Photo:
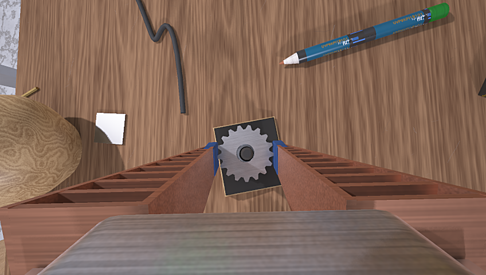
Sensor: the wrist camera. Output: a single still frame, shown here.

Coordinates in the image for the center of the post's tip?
[246, 153]

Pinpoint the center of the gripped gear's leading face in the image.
[245, 153]

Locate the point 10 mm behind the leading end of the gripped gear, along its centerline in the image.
[245, 153]

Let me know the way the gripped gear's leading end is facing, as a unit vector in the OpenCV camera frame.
[0.01, 0.11, 0.99]

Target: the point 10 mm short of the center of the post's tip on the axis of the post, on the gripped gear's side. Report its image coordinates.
[247, 153]

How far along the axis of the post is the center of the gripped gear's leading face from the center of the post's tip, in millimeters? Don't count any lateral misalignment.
Can't tell exactly from nearly end-on: roughly 0 to 14 mm. A look from the side would help.

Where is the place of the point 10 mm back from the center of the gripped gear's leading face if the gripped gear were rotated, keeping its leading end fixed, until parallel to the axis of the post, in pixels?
[245, 153]

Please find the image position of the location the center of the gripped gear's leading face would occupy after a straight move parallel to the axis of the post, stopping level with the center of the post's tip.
[245, 153]

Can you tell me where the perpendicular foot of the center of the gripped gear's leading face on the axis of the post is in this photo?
[246, 153]

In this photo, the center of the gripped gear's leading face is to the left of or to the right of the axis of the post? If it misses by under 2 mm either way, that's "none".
none

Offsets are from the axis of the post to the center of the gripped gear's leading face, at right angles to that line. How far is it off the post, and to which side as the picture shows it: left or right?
1 mm to the left

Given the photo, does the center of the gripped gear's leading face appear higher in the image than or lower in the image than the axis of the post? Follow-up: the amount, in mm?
0 mm
